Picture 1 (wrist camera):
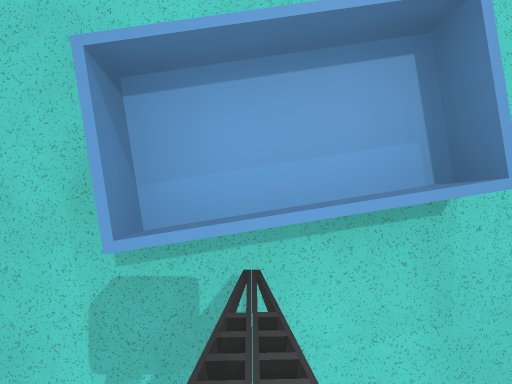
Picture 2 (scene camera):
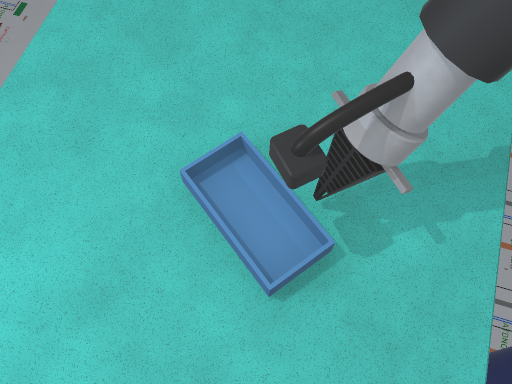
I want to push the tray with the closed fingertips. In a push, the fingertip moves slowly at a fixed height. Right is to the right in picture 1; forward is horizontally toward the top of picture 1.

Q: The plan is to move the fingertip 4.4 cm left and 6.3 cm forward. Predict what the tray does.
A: It slides, and turns clockwise by about 30° (seen from above).
